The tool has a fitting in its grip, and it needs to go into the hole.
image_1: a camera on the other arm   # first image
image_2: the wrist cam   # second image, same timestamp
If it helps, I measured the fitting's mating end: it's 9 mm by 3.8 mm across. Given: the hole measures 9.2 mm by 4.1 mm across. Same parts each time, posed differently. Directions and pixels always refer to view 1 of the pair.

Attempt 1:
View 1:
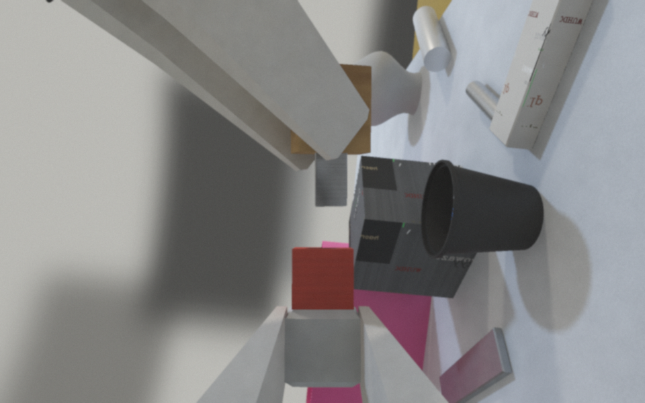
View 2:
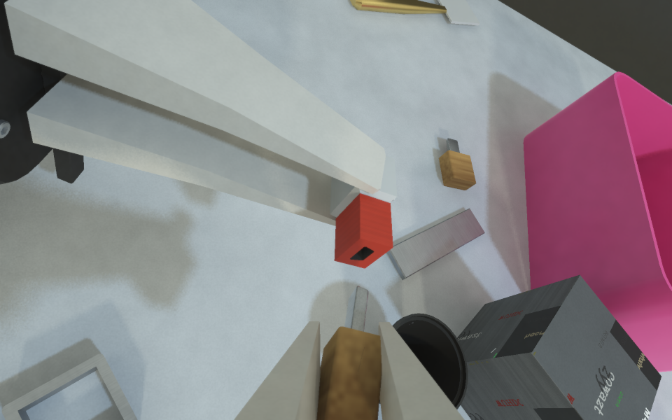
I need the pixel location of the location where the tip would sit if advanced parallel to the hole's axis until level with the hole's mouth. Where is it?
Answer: [329, 248]

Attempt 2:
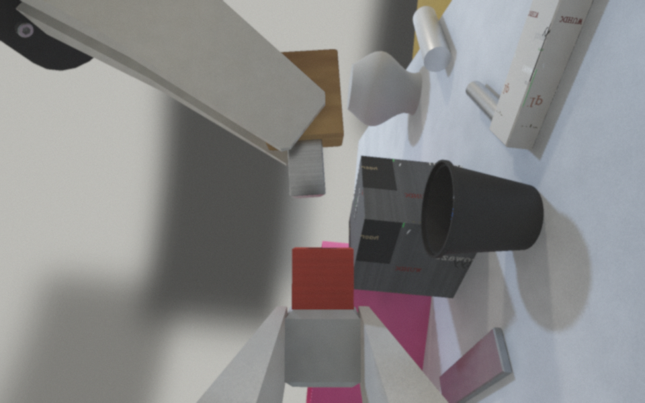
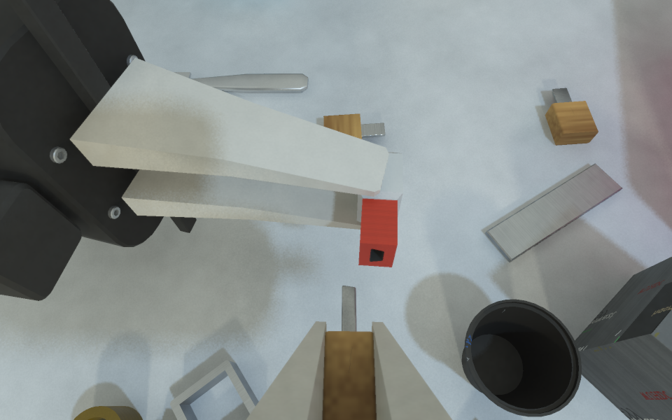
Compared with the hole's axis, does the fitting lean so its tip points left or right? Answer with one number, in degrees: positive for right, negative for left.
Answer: 4
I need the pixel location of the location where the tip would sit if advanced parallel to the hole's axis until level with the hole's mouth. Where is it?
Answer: [307, 249]
